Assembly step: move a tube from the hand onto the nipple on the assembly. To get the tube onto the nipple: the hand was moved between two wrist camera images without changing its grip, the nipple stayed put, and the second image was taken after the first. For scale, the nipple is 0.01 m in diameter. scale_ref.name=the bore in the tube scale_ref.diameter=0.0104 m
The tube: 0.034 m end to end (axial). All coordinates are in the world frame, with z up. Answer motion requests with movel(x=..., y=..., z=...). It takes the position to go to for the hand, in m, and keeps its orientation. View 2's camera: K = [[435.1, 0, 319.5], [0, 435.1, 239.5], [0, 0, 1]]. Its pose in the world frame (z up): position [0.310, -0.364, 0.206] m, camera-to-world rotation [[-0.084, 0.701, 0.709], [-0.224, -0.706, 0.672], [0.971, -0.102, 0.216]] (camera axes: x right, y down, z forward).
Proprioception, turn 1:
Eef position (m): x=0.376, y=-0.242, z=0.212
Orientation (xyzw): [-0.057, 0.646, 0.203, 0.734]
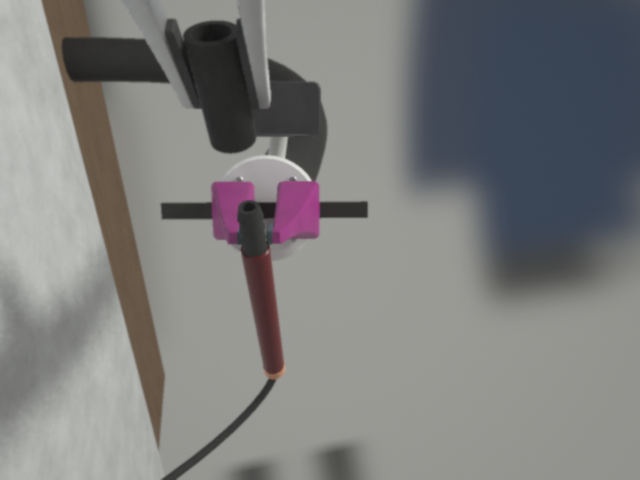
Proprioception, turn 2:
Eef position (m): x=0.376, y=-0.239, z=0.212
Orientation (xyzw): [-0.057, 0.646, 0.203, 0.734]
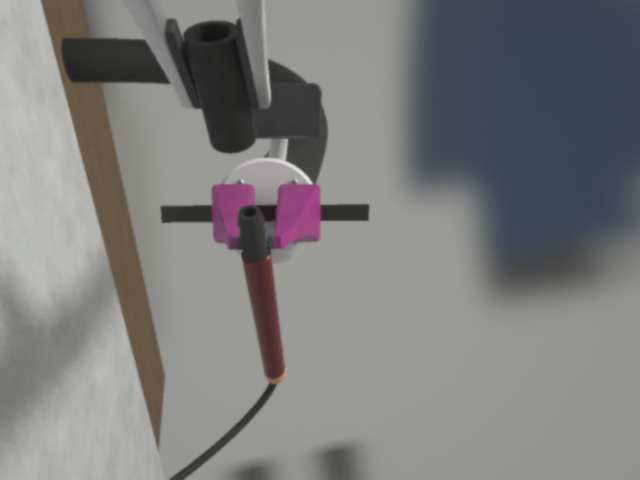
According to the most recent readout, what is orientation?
[-0.057, 0.646, 0.203, 0.734]

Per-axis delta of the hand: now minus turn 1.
x=0.000, y=0.003, z=0.000

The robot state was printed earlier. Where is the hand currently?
x=0.376, y=-0.239, z=0.212
